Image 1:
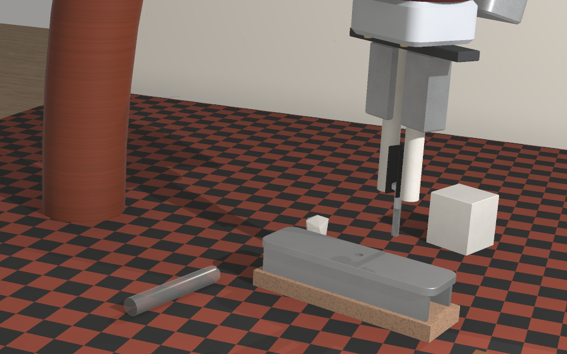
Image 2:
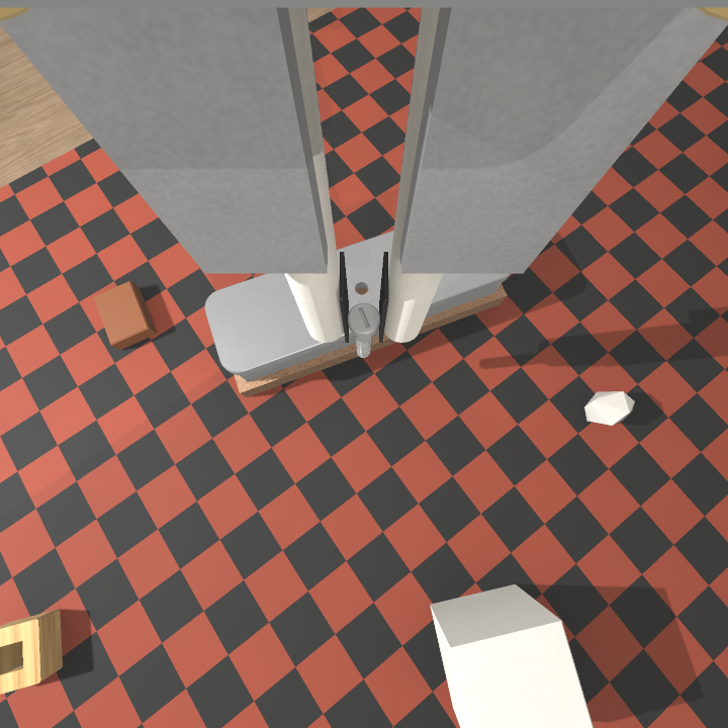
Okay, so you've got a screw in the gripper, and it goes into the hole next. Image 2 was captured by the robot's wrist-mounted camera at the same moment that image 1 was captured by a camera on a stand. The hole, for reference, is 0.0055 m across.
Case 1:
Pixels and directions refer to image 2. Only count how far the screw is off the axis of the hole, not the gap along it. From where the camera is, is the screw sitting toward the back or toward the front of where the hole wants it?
front
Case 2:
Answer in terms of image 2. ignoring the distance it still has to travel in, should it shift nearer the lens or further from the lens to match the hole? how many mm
further from the lens, 29.5 mm
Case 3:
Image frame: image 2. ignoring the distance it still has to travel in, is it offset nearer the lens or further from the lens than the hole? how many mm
nearer the lens, 29.5 mm
